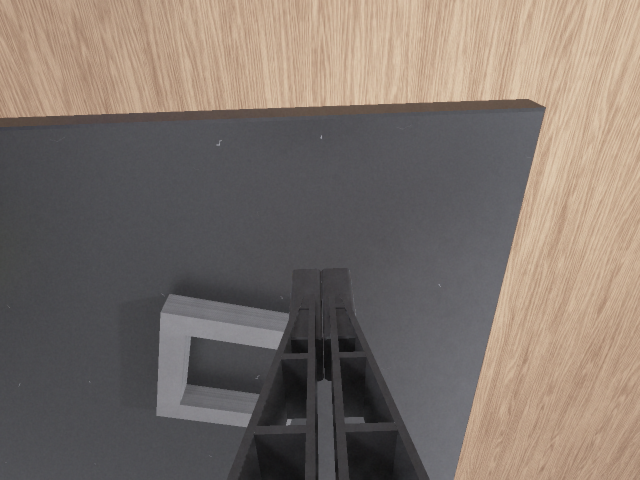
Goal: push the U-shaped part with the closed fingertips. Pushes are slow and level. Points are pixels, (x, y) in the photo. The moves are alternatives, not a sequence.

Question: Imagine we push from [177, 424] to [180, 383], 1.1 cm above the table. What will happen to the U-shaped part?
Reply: It slides, and turns clockwise by about 10° (seen from above).

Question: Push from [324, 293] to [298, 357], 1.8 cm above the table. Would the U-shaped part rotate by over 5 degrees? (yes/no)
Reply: yes

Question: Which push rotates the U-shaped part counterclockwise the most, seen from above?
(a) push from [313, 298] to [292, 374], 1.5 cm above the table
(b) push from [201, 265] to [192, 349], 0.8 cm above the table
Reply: (b)

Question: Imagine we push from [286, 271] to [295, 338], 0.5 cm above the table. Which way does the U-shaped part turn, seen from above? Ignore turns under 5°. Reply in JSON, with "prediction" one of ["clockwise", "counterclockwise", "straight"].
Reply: {"prediction": "clockwise"}

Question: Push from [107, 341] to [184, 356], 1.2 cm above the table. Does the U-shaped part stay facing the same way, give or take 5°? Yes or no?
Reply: Yes

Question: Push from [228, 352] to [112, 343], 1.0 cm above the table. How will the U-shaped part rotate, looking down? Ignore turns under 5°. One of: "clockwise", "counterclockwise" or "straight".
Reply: counterclockwise

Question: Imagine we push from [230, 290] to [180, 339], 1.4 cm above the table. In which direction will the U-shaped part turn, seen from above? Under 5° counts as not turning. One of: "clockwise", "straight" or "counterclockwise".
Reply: counterclockwise

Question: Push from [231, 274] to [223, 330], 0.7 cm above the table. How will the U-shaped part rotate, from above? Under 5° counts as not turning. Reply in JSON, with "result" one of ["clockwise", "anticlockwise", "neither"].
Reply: {"result": "neither"}

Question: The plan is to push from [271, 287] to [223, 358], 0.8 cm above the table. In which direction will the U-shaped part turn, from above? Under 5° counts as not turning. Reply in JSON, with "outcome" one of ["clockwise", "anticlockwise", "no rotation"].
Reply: {"outcome": "no rotation"}

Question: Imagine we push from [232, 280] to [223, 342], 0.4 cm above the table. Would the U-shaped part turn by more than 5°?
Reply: No.
